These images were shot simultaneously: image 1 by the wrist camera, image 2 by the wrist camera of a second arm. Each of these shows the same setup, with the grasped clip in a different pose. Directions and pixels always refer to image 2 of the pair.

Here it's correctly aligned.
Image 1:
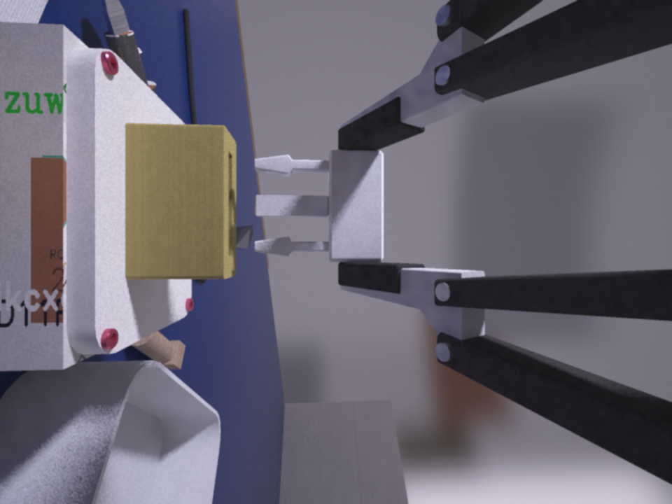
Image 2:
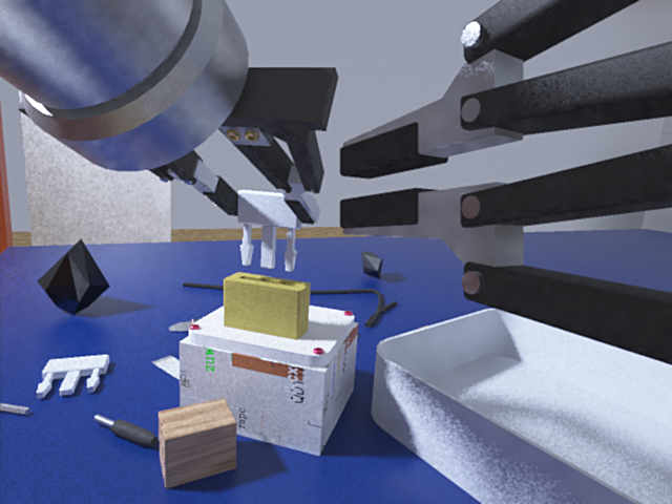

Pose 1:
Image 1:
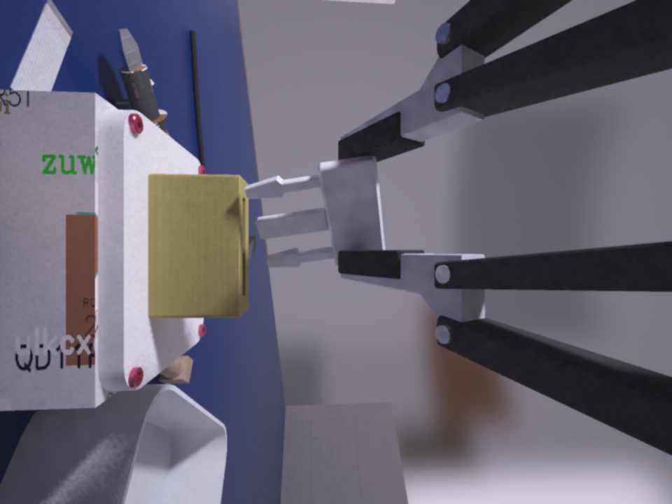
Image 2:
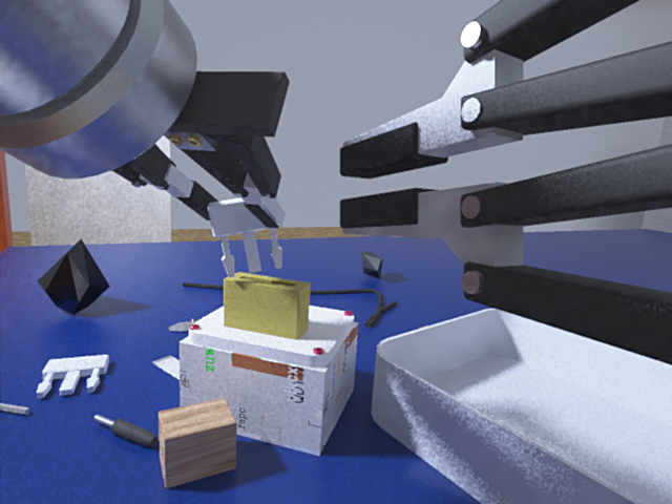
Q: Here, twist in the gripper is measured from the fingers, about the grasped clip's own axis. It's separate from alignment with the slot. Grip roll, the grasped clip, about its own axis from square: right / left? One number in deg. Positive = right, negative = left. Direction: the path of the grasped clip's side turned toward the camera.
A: 31

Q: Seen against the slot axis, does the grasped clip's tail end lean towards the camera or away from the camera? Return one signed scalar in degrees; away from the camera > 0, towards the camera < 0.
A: -4

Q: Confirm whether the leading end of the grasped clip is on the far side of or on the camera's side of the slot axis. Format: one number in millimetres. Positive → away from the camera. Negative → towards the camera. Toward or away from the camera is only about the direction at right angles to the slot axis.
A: 0

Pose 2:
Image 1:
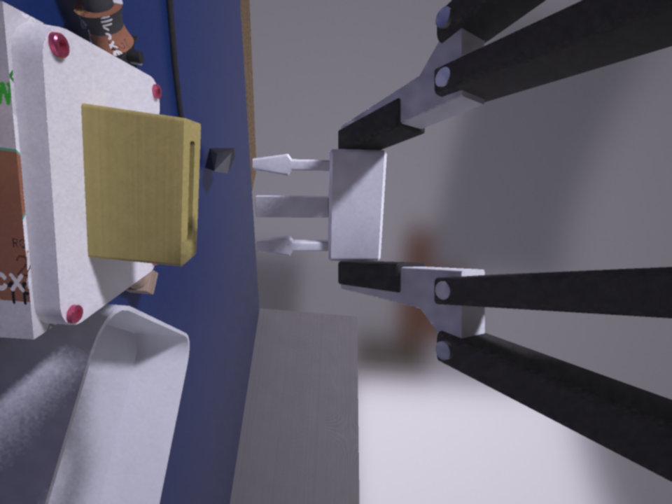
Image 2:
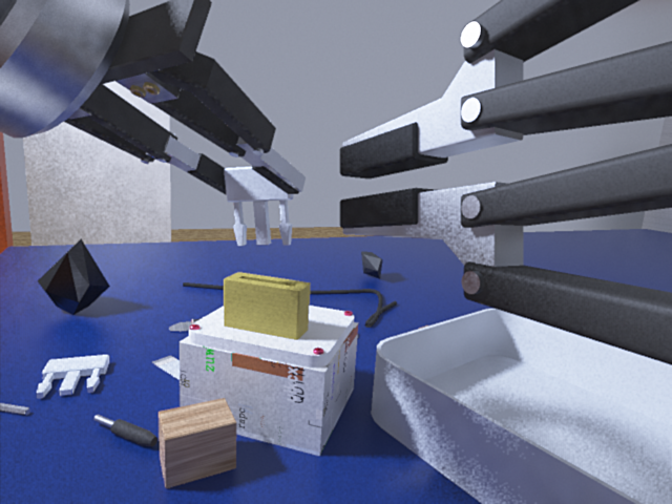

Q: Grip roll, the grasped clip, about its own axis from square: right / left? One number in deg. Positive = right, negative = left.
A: 17

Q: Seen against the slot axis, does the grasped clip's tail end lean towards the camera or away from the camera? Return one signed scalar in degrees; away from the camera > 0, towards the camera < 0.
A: 2

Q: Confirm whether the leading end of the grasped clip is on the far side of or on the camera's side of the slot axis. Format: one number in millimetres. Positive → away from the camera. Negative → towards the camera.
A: -7

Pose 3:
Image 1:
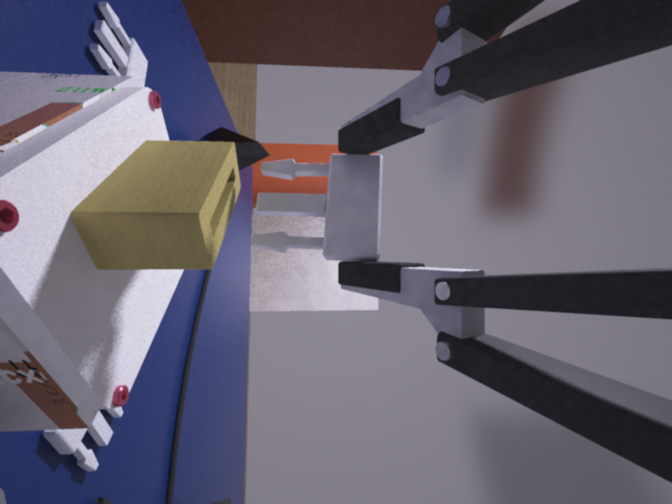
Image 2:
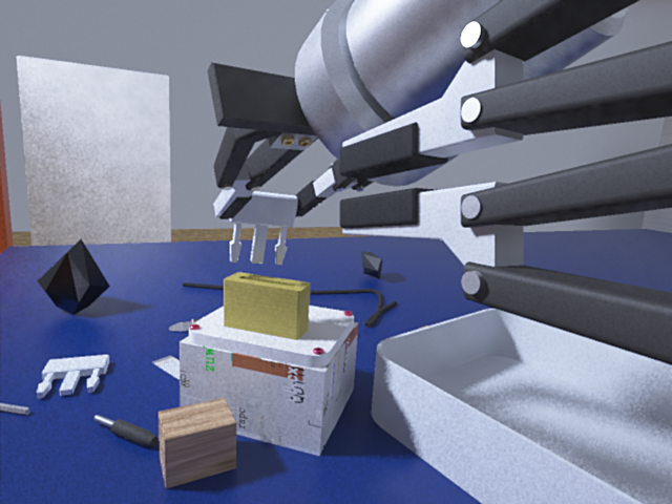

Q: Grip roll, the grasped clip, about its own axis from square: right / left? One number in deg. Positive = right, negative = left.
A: -15

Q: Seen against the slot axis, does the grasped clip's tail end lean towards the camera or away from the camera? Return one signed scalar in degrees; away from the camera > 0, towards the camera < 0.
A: -8

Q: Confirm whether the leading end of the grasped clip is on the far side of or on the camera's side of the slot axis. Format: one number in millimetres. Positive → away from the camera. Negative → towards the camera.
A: 14

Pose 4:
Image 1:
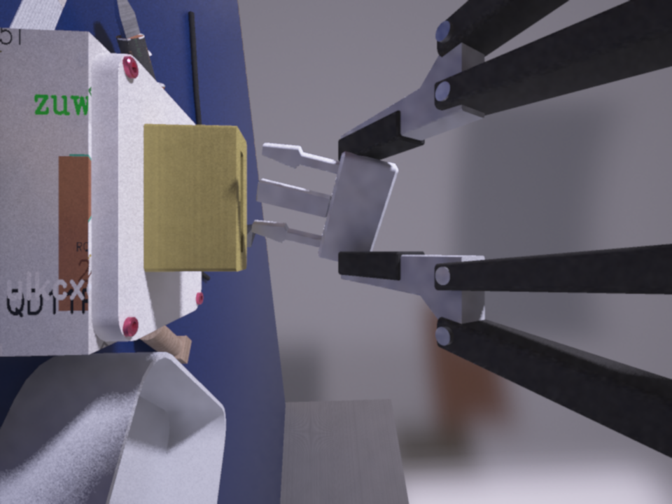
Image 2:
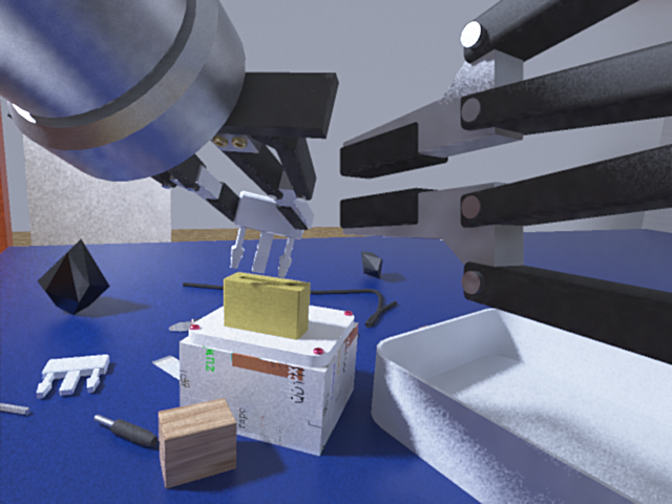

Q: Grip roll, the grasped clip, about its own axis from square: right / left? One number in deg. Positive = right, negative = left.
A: 28

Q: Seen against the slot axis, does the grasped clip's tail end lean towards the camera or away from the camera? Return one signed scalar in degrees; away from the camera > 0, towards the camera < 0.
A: -6

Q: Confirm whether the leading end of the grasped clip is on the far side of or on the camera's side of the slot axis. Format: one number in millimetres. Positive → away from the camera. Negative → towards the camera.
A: -4

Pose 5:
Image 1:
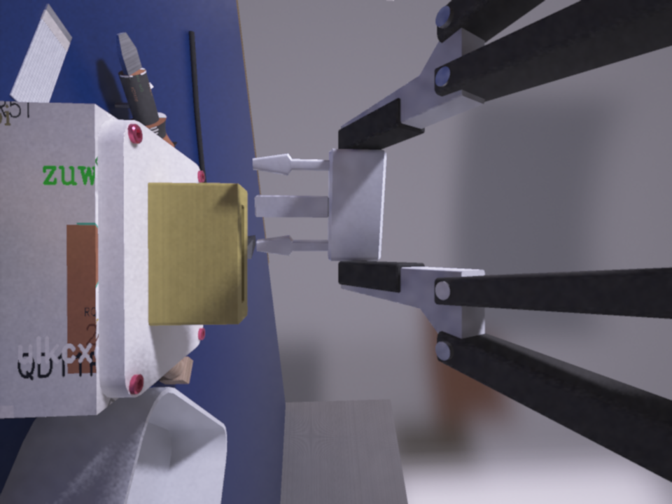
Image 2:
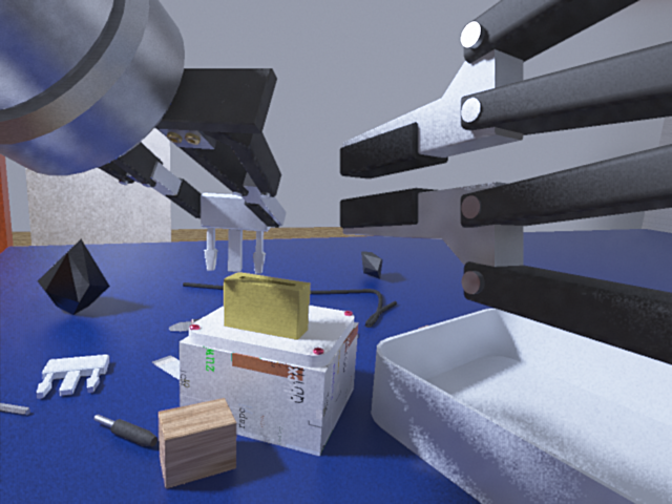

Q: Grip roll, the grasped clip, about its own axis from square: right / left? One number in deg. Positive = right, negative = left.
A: 16

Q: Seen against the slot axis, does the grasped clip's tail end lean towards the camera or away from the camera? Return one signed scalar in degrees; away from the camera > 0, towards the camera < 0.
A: 0

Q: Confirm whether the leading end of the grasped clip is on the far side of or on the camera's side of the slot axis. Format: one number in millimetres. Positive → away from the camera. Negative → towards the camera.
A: -1
